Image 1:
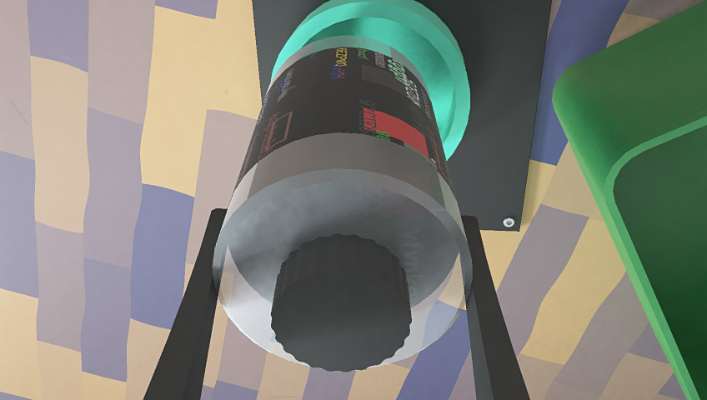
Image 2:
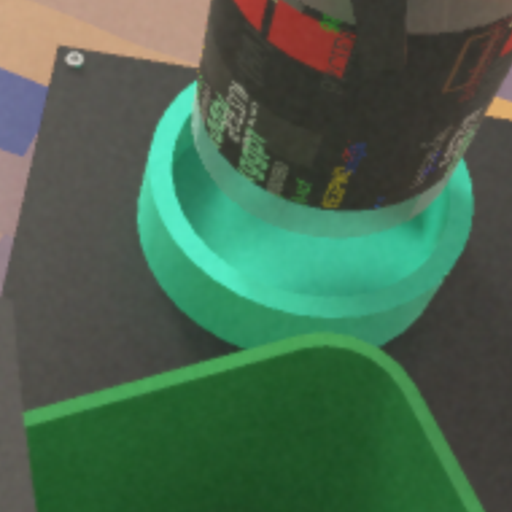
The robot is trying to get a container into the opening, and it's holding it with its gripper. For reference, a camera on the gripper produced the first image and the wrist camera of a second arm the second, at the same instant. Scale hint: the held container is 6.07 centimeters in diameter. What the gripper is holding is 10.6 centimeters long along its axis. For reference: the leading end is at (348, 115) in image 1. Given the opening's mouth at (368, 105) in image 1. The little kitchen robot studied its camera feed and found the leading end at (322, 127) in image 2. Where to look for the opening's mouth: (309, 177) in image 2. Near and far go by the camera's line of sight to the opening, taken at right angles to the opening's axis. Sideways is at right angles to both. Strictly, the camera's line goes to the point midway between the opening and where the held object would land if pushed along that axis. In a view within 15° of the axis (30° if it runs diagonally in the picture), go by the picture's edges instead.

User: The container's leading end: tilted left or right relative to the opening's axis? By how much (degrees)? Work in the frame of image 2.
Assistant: 2° right

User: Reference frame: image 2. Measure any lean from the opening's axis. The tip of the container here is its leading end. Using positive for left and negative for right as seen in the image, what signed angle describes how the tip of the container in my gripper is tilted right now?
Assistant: -2°

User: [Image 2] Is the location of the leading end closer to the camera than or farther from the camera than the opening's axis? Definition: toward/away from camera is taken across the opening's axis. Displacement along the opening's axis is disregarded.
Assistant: Farther

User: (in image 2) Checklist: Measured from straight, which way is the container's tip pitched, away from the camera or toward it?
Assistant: The tip is pitched 6° away from the camera.

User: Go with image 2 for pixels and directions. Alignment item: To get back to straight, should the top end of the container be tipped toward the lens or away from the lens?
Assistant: The top end should be tipped 6° away from the lens.
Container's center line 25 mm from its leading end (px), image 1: (347, 147)
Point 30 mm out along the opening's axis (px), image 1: (361, 136)
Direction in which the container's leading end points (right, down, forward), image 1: [0.01, -0.54, 0.84]
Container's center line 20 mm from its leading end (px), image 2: (339, 77)
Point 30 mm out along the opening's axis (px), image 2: (343, 98)
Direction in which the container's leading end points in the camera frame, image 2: [0.08, 0.45, 0.89]
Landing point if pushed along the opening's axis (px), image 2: (311, 155)
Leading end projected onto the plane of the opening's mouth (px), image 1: (351, 105)
